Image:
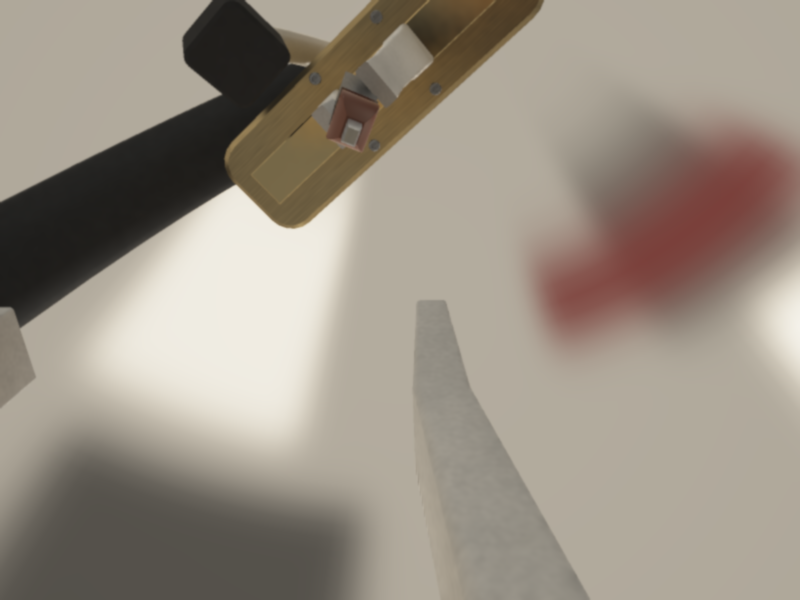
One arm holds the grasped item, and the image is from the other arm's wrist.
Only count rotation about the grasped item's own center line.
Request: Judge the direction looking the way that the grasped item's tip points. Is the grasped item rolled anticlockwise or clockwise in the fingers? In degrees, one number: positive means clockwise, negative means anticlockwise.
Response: 26
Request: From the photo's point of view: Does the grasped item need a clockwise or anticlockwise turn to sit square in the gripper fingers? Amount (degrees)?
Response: 26 degrees clockwise
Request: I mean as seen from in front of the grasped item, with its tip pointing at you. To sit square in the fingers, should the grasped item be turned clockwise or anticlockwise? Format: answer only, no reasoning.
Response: clockwise
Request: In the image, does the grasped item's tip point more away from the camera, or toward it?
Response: toward
